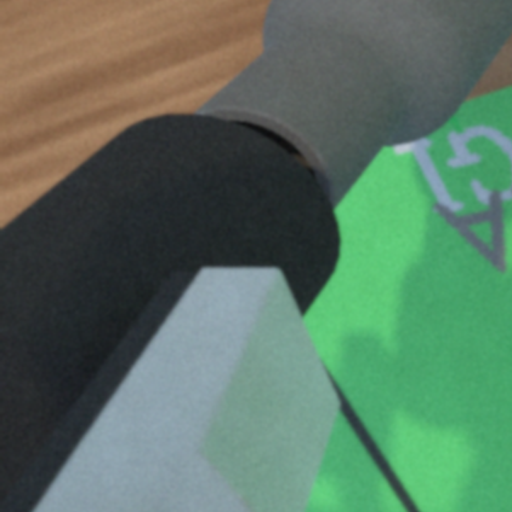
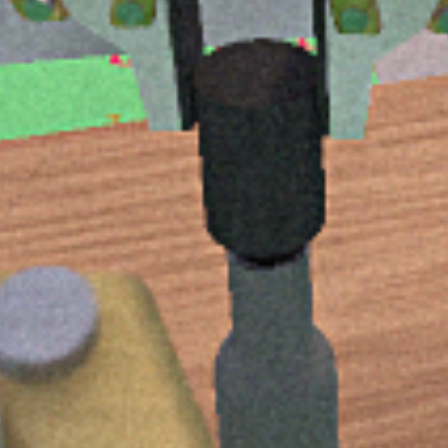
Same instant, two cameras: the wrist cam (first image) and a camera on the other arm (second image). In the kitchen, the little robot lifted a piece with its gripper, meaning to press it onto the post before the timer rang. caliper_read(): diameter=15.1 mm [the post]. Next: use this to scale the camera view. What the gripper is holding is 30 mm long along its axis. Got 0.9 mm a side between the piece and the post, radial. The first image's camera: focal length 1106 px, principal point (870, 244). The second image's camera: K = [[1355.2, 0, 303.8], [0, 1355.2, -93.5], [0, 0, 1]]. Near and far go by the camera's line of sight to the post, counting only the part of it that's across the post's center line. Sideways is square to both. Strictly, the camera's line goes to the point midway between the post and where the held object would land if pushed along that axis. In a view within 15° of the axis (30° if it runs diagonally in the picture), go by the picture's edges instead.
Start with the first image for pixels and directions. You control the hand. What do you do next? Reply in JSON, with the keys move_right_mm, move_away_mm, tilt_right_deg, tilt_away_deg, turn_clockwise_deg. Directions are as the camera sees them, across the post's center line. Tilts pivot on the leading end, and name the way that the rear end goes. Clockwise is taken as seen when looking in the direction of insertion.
{"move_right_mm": -0.4, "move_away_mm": -0.5, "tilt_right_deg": 0, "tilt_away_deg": 0, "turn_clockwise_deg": 0}
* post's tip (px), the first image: (252, 178)
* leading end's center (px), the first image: (222, 216)
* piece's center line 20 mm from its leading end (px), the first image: (94, 353)
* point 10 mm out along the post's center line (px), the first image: (199, 234)
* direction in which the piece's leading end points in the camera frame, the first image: [0.00, -0.54, 0.84]
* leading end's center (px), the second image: (265, 218)
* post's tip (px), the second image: (268, 243)
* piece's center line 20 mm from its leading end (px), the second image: (260, 123)
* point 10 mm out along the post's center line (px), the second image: (265, 197)
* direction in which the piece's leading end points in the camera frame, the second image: [0.03, 0.90, 0.43]
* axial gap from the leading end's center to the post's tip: 6.0 mm
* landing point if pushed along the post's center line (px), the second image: (266, 245)
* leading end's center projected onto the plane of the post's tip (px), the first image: (253, 183)

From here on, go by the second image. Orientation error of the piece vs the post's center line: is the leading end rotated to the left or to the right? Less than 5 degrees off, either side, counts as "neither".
neither

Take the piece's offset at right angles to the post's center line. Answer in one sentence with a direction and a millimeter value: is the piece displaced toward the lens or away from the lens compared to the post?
It is displaced 0.6 mm toward the lens.

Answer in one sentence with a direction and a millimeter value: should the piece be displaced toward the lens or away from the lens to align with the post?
It should be displaced 0.6 mm away from the lens.
